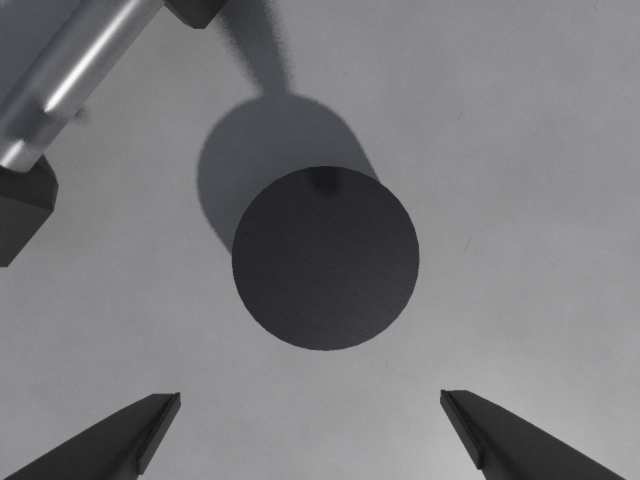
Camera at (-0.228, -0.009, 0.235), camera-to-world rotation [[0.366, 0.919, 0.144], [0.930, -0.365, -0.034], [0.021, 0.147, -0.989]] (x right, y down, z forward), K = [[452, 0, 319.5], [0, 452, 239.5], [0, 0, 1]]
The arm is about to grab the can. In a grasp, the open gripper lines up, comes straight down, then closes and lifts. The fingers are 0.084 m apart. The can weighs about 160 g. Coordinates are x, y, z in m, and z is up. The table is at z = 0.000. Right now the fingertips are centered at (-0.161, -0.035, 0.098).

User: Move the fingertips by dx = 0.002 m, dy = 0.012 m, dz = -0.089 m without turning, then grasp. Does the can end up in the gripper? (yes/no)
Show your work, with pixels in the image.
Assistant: Open fingertips: (251, 309) and (413, 308)
Their height above the table: 0.009 m
Way in: clear.
The fingers overlap it by 0.026 m from their tips.
They meet a corner or a slope.
That's too steep for friction to hold.
Answer: no
